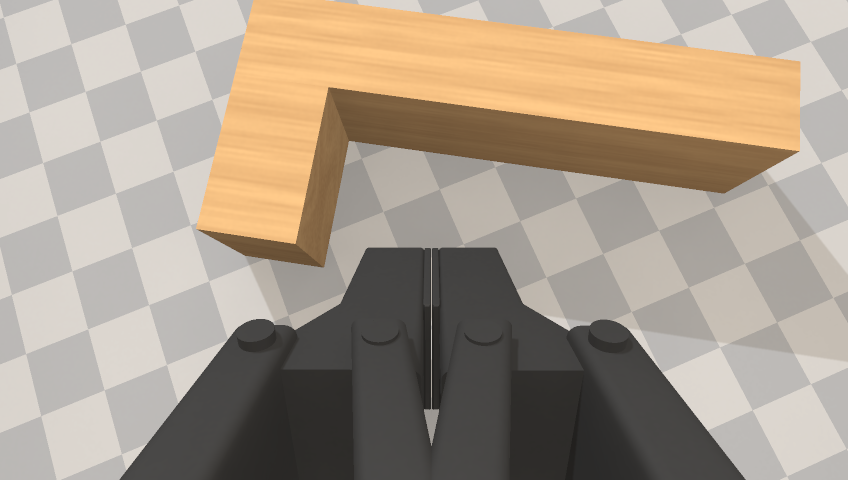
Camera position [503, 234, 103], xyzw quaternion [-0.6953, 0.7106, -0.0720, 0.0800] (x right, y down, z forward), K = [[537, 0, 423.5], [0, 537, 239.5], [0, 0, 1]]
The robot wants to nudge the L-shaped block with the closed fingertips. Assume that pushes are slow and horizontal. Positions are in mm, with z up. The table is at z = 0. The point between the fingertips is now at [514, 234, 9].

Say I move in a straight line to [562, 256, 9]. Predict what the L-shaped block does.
It slides, and turns clockwise by about 35° (seen from above).
